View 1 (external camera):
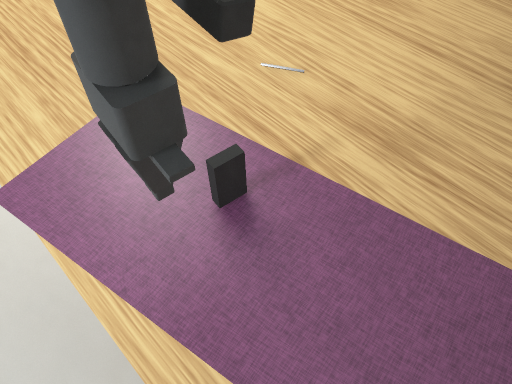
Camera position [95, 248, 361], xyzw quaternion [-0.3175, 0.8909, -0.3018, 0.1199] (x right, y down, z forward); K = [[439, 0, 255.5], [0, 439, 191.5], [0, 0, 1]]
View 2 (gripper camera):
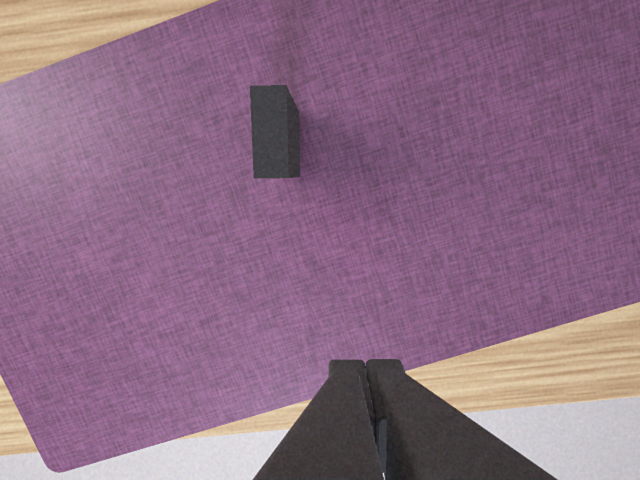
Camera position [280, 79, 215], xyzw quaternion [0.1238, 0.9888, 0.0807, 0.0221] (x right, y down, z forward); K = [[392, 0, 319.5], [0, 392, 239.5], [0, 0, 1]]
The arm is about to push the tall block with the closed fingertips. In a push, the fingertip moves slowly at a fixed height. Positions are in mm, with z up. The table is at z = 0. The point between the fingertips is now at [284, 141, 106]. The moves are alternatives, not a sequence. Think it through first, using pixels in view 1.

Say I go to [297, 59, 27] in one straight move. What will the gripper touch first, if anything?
Path of the gripper's tip: [159, 188] to [227, 180]
Height above the table: 106 mm to 27 mm
After 77 mm, a finger hits the tall block at [214, 168].
Answer: The tall block

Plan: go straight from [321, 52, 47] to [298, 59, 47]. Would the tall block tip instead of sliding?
Center of mass: [227, 177]
Path: [213, 150] to [225, 166]
The push is 47 mm up, and the edge of the base is 7 mm past the center of mass.
Tipping takes table friction over about 0.1, and most tables have more.
Answer: Yes.

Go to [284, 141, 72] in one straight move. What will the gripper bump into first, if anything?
Path of the gripper's tip: [159, 188] to [167, 213]
Height above the table: 106 mm to 72 mm
Nothing is in the way.
Answer: Nothing

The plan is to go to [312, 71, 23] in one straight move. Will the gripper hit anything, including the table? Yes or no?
Path of the gripper's tip: [159, 188] to [209, 183]
Height above the table: 106 mm to 23 mm
After 90 mm, a finger hits the tall block at [214, 168].
Answer: Yes
